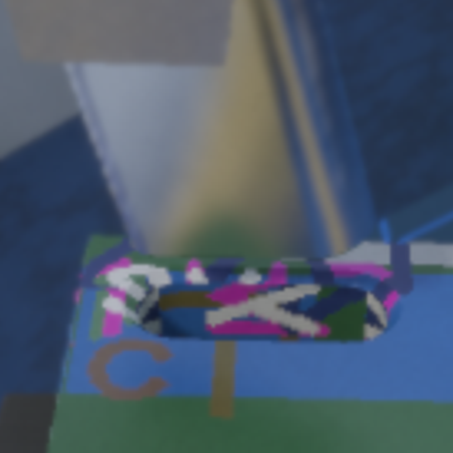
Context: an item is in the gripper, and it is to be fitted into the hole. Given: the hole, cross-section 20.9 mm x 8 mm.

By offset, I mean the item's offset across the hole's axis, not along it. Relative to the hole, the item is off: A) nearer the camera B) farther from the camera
A
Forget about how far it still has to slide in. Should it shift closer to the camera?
No
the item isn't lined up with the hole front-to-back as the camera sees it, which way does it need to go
back, away from the camera
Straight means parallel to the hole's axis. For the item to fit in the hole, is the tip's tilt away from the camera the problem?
No
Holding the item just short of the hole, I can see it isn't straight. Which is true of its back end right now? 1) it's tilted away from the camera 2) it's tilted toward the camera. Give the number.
1
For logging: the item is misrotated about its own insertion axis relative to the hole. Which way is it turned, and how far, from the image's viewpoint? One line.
clockwise 20 degrees
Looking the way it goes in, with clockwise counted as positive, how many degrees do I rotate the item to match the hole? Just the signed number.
-20
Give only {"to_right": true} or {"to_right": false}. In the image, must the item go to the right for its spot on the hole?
{"to_right": true}
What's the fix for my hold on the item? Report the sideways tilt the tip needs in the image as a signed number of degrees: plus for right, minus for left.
-15°
